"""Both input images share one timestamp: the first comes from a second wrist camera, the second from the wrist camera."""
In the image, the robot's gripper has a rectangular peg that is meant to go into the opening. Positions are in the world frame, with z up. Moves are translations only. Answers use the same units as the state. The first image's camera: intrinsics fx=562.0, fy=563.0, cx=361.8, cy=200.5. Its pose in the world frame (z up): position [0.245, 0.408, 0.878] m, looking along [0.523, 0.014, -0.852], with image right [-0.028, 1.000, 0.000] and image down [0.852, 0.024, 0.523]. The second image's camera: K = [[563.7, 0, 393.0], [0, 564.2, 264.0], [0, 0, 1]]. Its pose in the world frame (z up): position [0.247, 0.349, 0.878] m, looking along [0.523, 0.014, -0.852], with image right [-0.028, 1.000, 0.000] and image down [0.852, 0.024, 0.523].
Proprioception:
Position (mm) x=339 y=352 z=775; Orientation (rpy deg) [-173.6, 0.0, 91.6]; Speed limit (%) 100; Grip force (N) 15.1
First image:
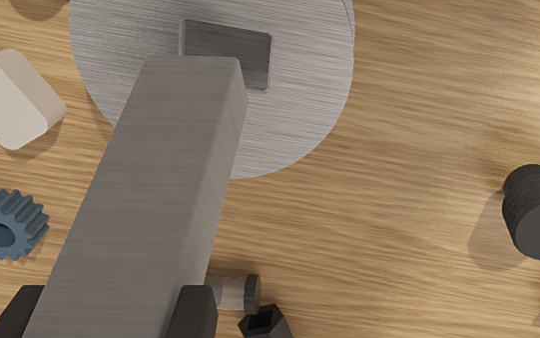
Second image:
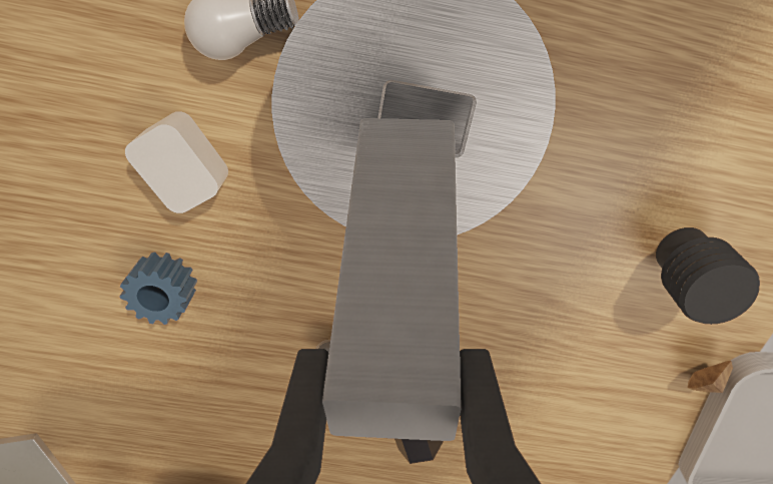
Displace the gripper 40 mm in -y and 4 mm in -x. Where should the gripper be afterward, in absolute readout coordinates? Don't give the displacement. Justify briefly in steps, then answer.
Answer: Now at x=339 y=352 z=775
Move by x=-4 y=-40 z=0
x: 339 - 4 = 335
y: 352 - 40 = 312
z: 775 + 0 = 775
Answer: x=335 y=312 z=775
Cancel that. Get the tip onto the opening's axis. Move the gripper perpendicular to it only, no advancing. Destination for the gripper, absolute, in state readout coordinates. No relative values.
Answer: x=335 y=358 z=775
